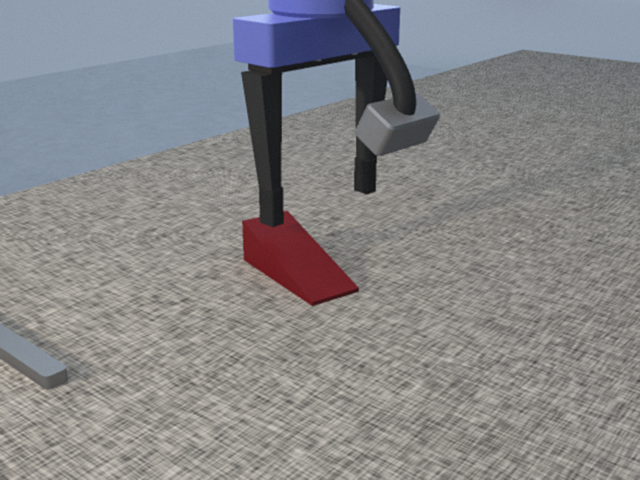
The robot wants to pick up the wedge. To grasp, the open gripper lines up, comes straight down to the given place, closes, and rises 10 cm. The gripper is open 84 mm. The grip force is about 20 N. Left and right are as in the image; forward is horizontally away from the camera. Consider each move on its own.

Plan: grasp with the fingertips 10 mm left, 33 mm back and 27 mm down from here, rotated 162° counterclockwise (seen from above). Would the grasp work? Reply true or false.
true

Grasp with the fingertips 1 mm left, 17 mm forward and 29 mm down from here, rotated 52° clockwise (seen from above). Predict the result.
The fingers miss it, and close on air.

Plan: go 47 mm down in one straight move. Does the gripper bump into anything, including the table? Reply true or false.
true

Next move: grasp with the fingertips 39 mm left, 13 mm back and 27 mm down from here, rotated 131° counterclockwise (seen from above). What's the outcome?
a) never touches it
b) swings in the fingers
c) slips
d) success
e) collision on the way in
c

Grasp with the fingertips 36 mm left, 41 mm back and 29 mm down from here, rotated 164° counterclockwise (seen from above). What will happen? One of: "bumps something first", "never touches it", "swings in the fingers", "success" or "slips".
success

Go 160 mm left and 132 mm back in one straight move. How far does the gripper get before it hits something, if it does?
All the way
